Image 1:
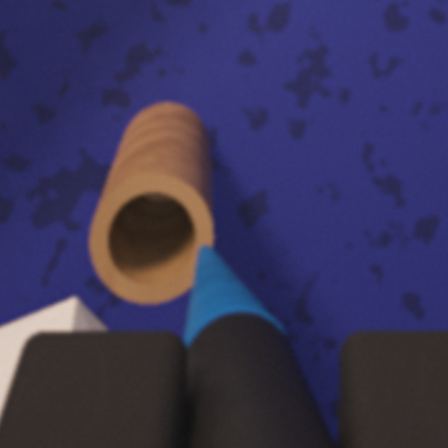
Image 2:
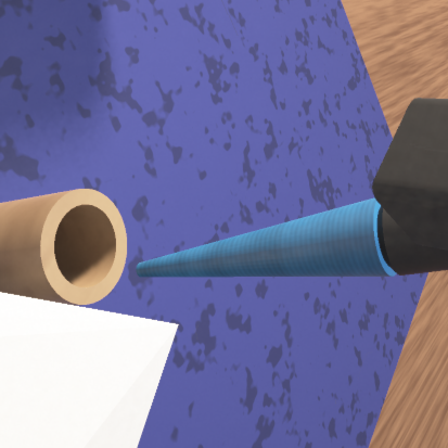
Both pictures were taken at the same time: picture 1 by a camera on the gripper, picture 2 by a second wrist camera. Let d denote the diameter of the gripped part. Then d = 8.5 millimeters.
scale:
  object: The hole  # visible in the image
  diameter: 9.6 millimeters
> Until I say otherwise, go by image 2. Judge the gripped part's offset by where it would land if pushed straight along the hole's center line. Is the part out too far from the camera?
Yes
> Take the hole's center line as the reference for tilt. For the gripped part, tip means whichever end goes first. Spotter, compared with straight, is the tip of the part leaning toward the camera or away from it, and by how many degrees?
Toward the camera, 5.3°
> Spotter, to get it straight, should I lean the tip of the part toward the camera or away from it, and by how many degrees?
Away from the camera, 5.3°
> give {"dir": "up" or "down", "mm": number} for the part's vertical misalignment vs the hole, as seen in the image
{"dir": "down", "mm": 3.6}
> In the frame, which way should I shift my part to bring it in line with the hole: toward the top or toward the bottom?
top
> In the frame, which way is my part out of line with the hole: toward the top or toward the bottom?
bottom
